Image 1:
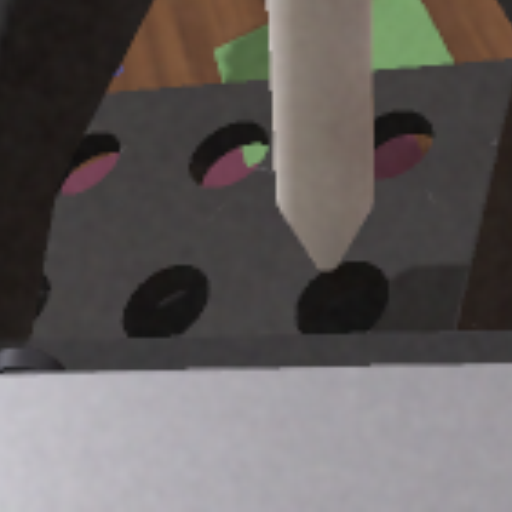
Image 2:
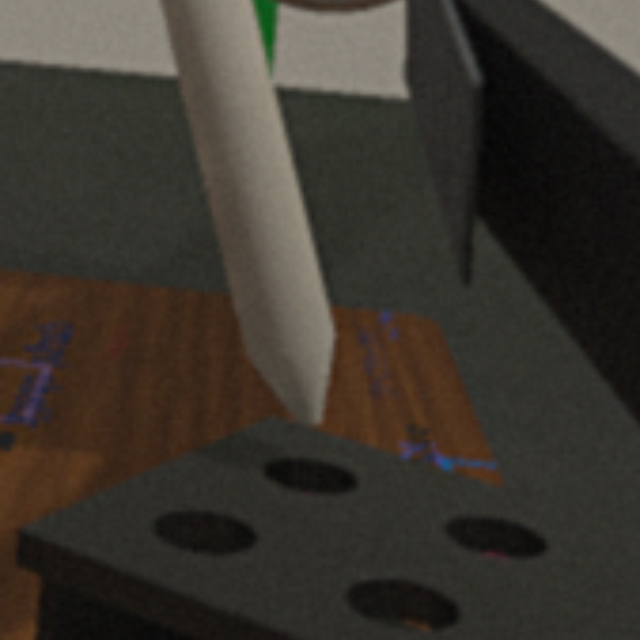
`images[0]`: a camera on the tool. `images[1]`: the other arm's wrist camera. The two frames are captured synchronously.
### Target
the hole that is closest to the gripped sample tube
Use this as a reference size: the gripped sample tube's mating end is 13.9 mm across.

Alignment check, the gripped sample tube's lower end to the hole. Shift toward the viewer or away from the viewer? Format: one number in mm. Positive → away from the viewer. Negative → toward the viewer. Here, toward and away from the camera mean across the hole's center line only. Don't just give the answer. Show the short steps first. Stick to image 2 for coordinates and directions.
Image 2: tip at (310, 423), hole at (310, 476)
Image 1: tip at (327, 261), hole at (341, 302)
Let g be the gap along the axis, d the offset away from image 2's camera, and s the offset to the right in image 2
s ≈ -0.9 mm
In image 2 it looks 7.8 mm out along the axis: 0.94 g + 0.34 d = 7.8
In image 1 it looks 5.7 mm out along the axis: 0.72 g - 0.68 d + 0.13 s = 5.7
Solving: g = 8.2 mm, d = 0.2 mm
Answer: -0.2
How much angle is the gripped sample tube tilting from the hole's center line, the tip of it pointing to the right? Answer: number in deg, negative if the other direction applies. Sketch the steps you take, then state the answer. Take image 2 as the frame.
Tip at (310, 423)
50 mm back along its center line: (232, 107)
If it were straight, that would be at (344, 103)
The difference has a component of 111.7 px to the left
At about 6.54 px/mm, that's 111.7 / 6.54 = 17.1 mm
Its tail end leans asin(17.1 / 50) = 20° that way, so its tip points to the right
Answer: 20
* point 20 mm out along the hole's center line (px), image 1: (291, 205)
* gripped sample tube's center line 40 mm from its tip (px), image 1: (320, 37)
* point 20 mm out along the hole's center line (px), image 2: (324, 349)
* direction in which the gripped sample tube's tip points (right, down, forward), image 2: [0.24, 0.97, -0.02]
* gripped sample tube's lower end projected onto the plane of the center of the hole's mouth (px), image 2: (304, 474)
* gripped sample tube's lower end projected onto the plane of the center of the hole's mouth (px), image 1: (347, 300)
